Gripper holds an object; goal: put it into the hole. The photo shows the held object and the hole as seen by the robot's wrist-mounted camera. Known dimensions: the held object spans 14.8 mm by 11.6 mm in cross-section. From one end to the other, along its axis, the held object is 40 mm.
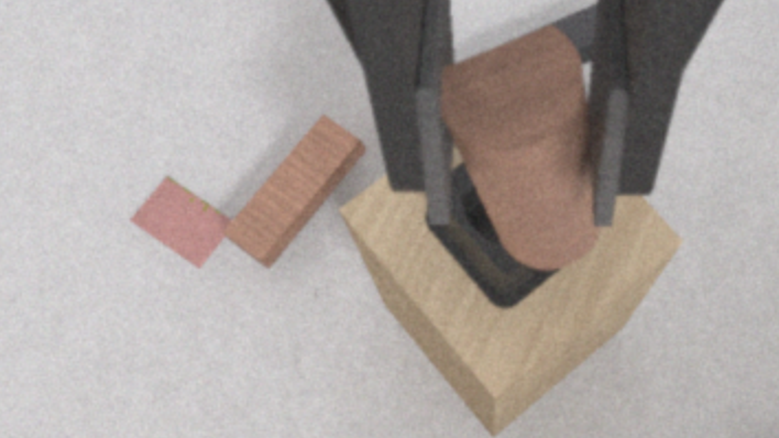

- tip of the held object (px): (549, 218)
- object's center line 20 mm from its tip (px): (532, 161)
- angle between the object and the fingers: 19 degrees
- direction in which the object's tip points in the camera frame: [0.14, 0.30, 0.94]
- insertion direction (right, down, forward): [-0.02, 0.27, 0.96]
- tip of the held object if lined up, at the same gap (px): (516, 151)
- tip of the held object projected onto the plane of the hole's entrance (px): (542, 255)
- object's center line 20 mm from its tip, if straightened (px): (560, 165)
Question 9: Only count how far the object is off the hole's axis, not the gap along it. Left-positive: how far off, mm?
-5.8 mm
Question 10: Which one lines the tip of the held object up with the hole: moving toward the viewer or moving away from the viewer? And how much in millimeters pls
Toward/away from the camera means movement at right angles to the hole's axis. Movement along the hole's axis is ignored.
9.3 mm away
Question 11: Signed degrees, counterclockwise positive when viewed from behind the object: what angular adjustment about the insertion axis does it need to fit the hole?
+20
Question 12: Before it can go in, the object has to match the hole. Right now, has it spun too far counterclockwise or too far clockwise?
clockwise
